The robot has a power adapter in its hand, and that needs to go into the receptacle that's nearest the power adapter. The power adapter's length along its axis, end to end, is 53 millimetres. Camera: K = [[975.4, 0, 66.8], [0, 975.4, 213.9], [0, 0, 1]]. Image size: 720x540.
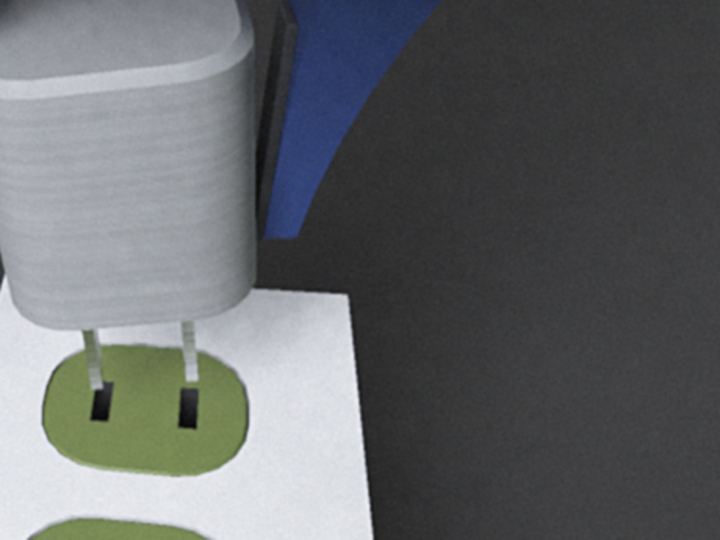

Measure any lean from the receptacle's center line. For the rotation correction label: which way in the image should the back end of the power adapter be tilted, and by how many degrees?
Right, 4°
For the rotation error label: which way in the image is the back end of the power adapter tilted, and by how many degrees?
Left, 4°
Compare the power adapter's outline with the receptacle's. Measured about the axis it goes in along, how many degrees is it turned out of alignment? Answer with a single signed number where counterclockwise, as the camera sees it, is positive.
+8 degrees
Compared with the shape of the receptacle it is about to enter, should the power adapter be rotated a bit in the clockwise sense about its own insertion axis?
Yes
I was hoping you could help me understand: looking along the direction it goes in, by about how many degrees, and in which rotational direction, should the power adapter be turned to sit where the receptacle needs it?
8° clockwise
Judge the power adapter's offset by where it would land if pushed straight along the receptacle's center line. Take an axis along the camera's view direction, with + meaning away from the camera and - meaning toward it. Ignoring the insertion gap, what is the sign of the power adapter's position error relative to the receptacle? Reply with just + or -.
-
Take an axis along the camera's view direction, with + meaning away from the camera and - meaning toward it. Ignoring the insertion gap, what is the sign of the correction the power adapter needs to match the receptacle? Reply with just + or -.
+
